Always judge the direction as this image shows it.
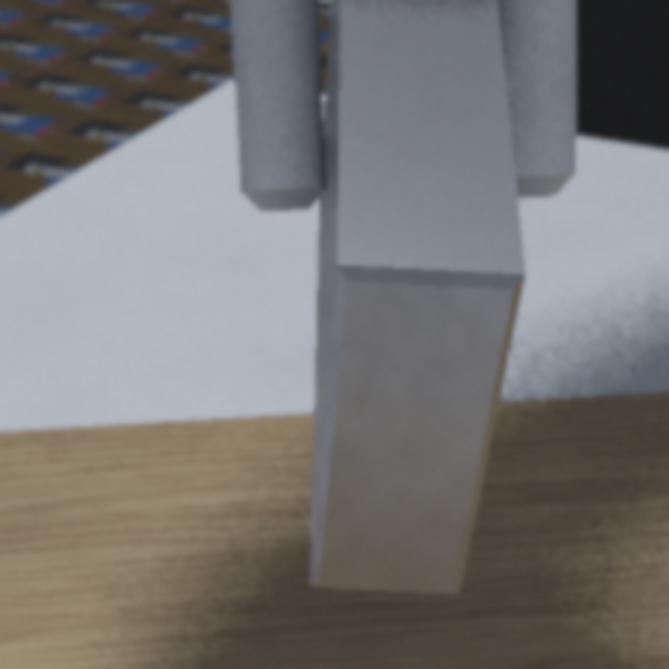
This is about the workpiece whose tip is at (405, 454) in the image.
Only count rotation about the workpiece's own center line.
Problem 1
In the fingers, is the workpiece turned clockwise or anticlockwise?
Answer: Clockwise
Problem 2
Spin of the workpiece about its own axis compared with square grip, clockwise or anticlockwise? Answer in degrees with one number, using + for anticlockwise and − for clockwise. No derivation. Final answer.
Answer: -7
